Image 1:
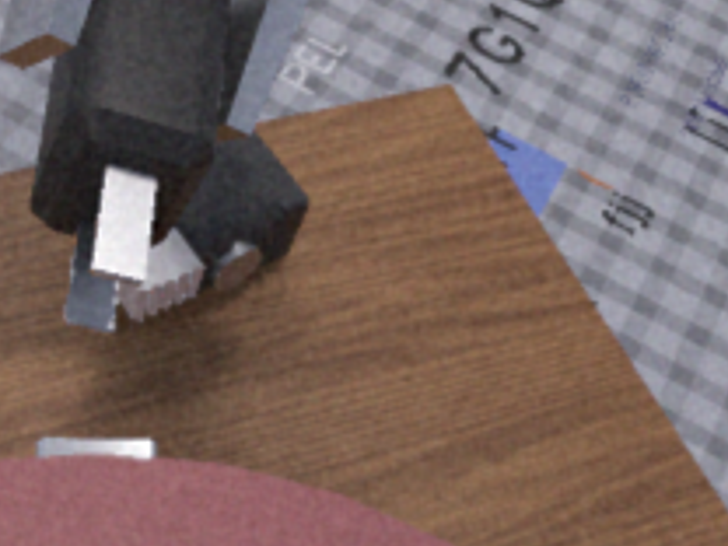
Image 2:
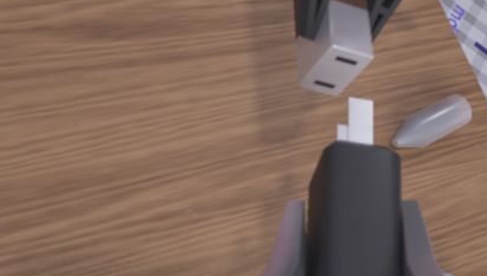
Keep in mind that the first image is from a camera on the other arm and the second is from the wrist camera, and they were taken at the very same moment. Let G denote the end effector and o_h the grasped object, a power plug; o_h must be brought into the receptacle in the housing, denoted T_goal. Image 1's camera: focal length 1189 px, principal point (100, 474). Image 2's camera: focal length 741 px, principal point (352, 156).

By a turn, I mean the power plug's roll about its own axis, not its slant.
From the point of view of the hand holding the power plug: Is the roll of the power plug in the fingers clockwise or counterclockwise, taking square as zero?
clockwise

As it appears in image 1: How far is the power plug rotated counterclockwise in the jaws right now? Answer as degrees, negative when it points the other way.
14

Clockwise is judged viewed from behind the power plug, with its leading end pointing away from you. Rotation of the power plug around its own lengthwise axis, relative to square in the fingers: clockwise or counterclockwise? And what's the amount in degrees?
14 deg clockwise

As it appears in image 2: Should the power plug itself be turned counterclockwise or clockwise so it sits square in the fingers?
counterclockwise
